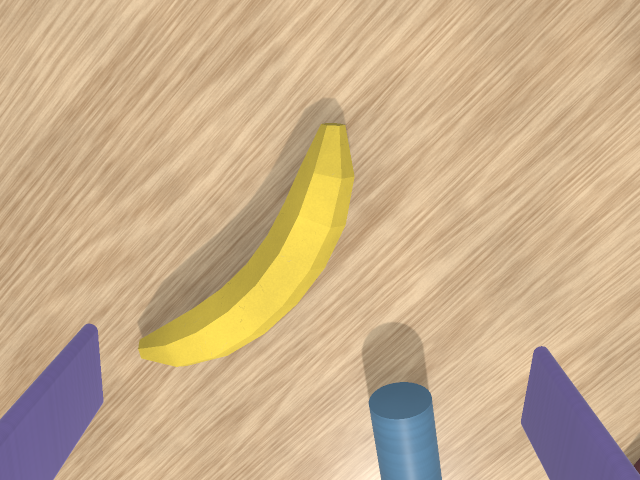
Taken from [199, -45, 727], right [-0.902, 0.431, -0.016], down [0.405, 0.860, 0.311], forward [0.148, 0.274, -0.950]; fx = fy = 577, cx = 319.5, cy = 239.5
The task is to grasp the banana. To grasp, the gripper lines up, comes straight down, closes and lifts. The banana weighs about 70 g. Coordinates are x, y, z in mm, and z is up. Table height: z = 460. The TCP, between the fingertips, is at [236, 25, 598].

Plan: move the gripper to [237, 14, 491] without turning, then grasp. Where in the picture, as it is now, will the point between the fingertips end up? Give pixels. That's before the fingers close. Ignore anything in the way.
[308, 223]

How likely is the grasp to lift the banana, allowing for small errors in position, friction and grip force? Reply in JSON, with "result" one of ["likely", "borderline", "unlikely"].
{"result": "unlikely"}

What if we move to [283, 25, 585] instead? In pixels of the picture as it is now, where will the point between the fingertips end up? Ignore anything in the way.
[169, 413]

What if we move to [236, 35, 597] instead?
[330, 404]
